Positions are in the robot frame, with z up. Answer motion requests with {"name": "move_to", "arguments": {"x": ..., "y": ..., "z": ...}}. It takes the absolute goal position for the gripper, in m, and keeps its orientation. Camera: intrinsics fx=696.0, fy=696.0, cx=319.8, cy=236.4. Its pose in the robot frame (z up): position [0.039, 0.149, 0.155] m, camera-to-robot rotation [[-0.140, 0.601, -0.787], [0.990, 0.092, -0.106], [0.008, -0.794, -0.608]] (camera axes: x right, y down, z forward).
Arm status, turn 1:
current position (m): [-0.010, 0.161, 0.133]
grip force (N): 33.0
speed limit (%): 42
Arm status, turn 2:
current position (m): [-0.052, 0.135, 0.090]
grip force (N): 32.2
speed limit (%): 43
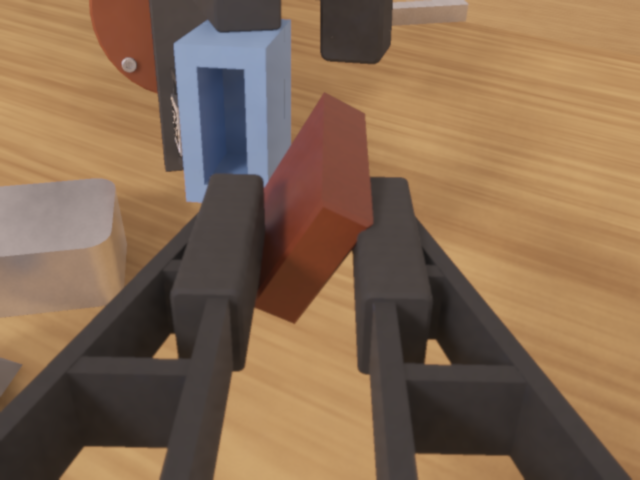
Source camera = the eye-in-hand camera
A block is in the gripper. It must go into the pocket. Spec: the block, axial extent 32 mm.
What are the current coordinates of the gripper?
[-0.052, 0.135, 0.090]

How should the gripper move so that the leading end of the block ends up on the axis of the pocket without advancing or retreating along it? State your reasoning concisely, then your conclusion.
Now at [-0.052, 0.135, 0.090]
Move by [0.000, -0.018, 0.001]
x: -0.052 + 0.000 = -0.052
y: 0.135 - 0.018 = 0.117
z: 0.090 + 0.001 = 0.091
Final answer: {"name": "move_to", "arguments": {"x": -0.052, "y": 0.117, "z": 0.091}}

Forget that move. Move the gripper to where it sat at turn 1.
{"name": "move_to", "arguments": {"x": -0.010, "y": 0.161, "z": 0.133}}

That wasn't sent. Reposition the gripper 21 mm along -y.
{"name": "move_to", "arguments": {"x": -0.052, "y": 0.114, "z": 0.090}}
